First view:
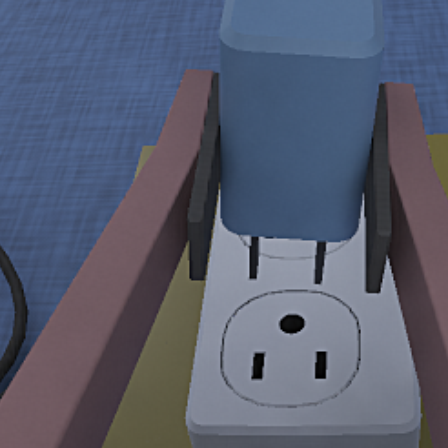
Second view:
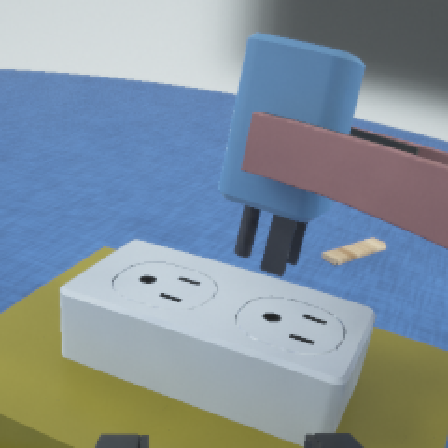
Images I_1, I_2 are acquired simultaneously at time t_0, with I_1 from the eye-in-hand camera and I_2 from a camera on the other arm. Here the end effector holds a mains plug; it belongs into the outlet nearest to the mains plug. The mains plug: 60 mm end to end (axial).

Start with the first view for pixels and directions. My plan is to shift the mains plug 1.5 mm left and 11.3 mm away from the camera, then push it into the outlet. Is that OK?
No. That move goes the wrong way. Swing the mains plug's rear end 7° left and 4° away from the camera, pivoting on its tip. Shift the mains plug 1.5 mm left and 11.3 mm toward the camera. Then guide it straight in.
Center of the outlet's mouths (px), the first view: x=290, y=345
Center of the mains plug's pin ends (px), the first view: x=287, y=251
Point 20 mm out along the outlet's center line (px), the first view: x=283, y=279
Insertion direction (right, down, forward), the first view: [0.13, 0.77, 0.62]
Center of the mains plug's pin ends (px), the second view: x=261, y=261
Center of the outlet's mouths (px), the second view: x=291, y=323
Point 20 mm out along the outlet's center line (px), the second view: x=303, y=259
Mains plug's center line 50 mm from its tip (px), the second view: x=302, y=81
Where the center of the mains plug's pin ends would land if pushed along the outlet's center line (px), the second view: x=254, y=311
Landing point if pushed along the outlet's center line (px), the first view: x=293, y=303
